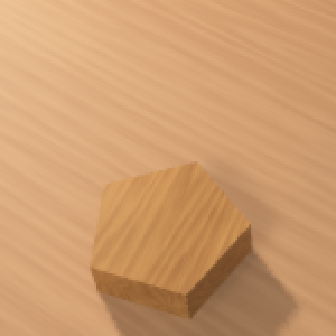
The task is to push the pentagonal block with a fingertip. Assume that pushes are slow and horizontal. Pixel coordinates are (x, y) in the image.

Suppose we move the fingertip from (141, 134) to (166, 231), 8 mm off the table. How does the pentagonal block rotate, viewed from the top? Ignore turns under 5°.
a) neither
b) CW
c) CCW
a

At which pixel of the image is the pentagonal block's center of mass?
(168, 237)

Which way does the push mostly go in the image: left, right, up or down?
down
